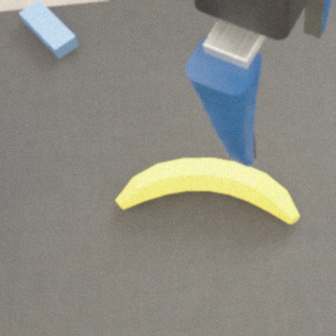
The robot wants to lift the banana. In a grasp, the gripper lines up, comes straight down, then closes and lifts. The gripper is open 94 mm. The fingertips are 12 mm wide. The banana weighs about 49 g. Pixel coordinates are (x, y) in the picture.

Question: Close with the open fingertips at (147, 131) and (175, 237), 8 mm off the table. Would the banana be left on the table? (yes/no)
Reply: no
